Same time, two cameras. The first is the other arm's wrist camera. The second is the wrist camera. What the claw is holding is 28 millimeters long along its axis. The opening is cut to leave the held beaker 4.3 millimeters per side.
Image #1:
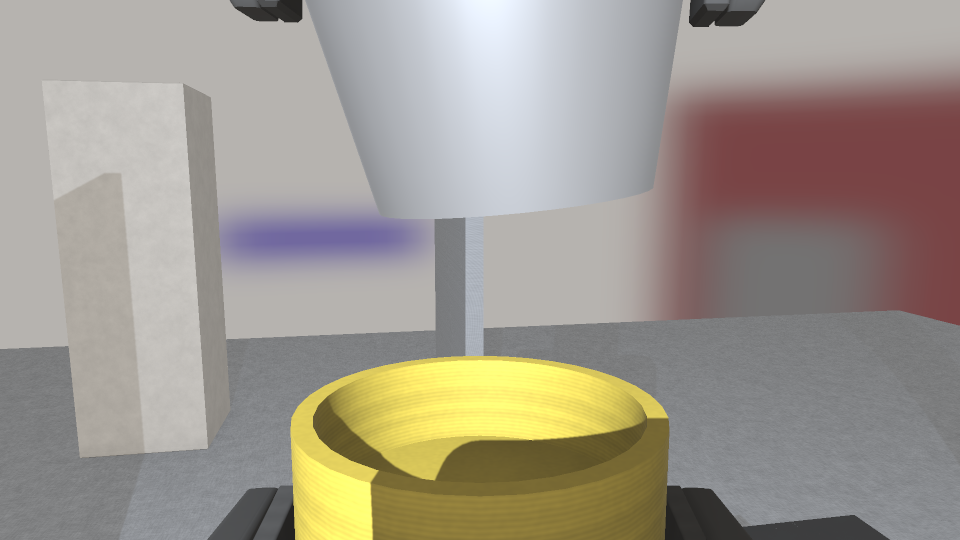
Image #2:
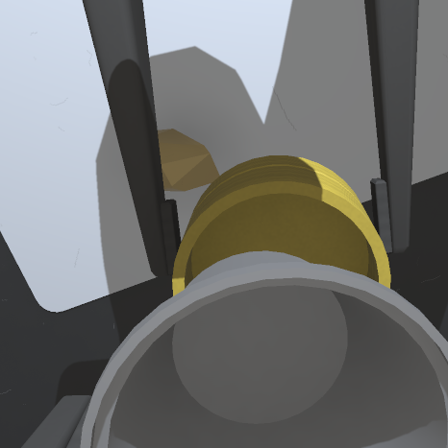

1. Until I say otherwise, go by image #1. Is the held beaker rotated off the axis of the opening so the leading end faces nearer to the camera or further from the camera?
further

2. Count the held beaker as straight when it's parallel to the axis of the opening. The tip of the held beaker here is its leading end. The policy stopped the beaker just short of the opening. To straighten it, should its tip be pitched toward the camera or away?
Its tip should be pitched toward the camera.

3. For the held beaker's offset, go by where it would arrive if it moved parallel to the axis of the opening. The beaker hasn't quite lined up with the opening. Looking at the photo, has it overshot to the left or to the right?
It has overshot to the right.

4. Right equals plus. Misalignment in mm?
4 mm

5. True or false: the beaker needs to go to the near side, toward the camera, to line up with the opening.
False

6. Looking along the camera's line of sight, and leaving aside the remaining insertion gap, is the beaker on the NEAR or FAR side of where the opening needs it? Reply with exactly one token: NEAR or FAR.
NEAR
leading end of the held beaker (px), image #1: (514, 197)
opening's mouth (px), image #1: (479, 405)
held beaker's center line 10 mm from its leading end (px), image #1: (505, 99)
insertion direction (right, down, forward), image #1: [0.00, 0.99, 0.14]
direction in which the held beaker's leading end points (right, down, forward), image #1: [0.10, 0.97, 0.20]
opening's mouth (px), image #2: (281, 286)
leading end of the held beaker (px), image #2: (260, 341)
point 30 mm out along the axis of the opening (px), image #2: (287, 375)
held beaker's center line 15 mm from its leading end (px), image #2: (271, 392)
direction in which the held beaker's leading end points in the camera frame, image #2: [-0.10, -0.19, 0.98]
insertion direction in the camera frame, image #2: [0.00, -0.26, 0.97]
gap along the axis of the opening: 24 mm
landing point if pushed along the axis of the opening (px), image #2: (261, 277)
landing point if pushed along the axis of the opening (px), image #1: (512, 412)

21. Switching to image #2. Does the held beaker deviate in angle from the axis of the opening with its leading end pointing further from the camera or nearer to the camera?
further

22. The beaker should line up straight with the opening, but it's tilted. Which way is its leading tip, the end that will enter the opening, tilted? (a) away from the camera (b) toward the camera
a
